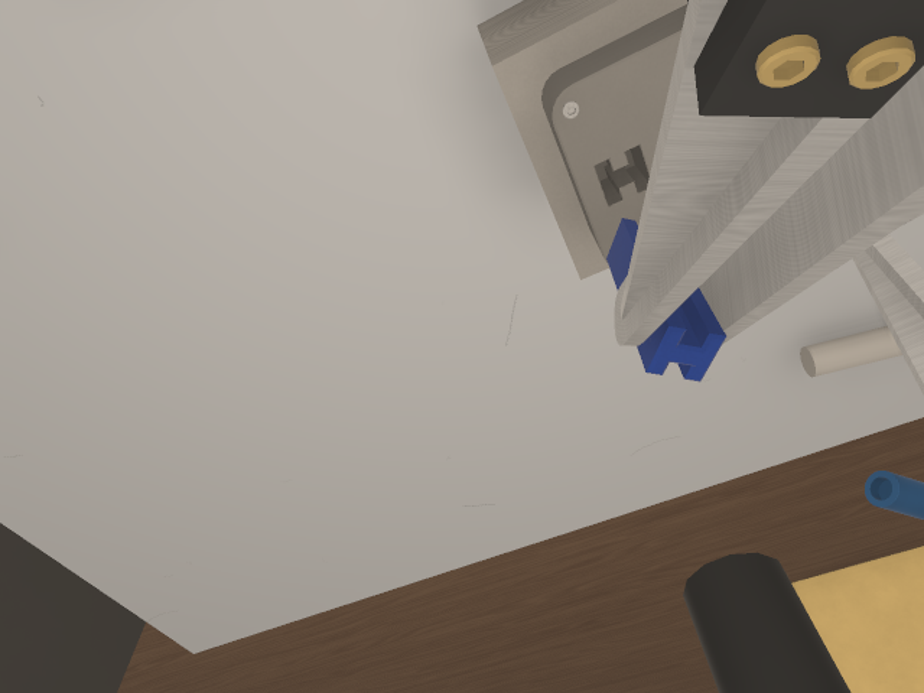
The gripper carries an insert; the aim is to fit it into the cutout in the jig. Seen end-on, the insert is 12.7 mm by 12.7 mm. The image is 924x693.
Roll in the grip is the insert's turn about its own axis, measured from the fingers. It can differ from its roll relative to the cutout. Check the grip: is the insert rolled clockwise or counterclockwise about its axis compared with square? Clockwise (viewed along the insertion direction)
Clockwise
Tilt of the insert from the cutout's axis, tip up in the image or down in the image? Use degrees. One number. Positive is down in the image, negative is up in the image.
-2
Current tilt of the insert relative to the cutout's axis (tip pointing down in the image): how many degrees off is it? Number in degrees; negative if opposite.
-2
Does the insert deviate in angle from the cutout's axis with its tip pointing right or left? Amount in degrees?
Right, 3 deg
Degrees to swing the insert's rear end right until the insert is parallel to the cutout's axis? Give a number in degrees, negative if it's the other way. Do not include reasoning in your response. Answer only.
3
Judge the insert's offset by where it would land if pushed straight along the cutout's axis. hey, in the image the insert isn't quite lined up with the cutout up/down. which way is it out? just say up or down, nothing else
down
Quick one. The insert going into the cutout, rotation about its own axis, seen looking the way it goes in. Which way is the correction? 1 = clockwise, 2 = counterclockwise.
2
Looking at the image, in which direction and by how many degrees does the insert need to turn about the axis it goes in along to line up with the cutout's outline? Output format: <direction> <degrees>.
counterclockwise 37
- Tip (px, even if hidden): x=635, y=241
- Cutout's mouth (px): x=624, y=176
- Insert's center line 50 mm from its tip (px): x=682, y=349
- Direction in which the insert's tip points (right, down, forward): [0.02, -0.61, 0.79]
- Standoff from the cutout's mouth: 11 mm
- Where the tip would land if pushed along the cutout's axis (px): x=625, y=225
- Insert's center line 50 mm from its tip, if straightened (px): x=697, y=342
